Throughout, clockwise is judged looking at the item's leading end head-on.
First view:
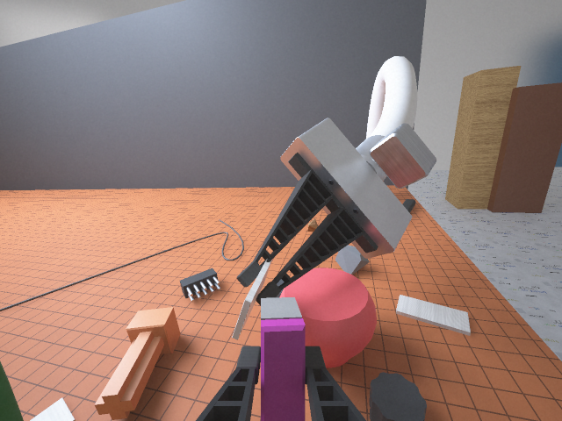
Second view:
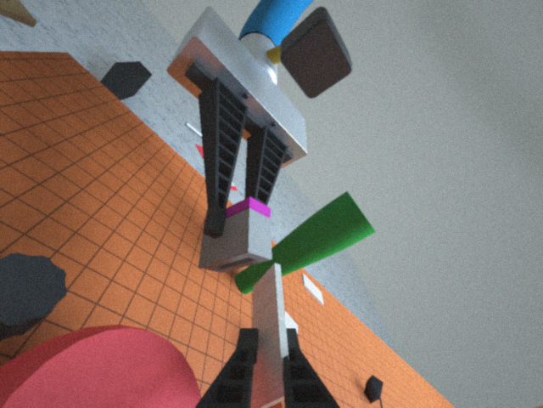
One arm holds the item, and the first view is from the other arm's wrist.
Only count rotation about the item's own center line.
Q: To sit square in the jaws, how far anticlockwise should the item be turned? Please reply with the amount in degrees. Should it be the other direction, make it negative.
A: -29
